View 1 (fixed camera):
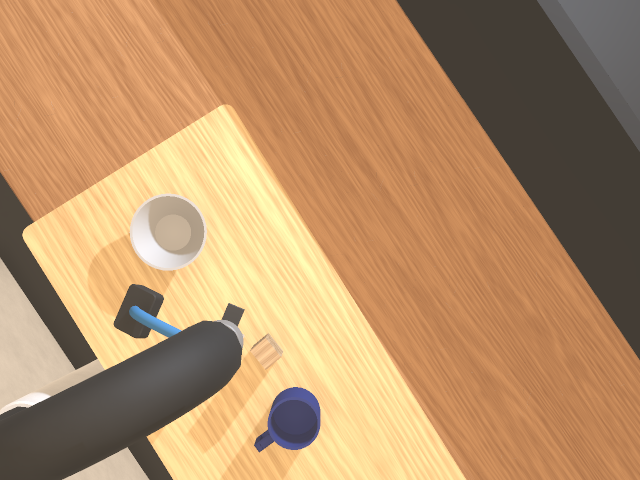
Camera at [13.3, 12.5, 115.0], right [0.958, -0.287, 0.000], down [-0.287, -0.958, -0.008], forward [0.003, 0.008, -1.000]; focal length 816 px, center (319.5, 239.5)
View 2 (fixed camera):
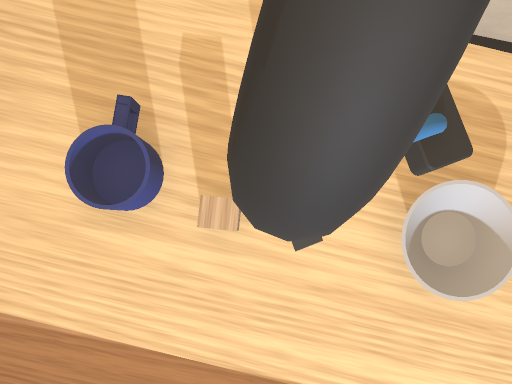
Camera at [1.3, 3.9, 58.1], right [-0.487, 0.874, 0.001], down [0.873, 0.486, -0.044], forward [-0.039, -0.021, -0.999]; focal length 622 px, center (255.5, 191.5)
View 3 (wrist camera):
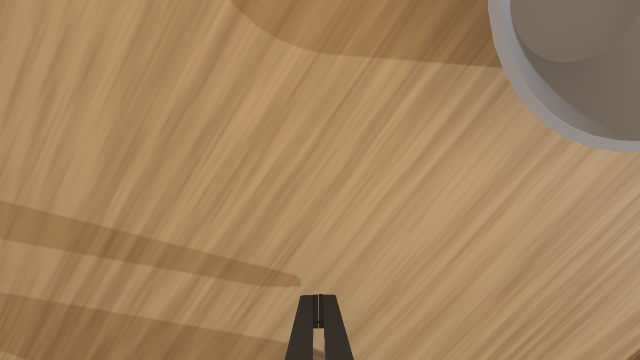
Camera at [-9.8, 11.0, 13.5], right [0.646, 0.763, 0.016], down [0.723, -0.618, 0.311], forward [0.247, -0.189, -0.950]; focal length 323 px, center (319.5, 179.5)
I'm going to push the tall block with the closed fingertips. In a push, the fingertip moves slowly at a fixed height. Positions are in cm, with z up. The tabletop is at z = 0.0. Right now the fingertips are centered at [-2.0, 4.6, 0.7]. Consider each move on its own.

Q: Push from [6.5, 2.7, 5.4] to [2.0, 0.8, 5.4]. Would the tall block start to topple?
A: Yes

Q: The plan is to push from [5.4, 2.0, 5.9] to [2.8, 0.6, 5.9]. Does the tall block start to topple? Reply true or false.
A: true
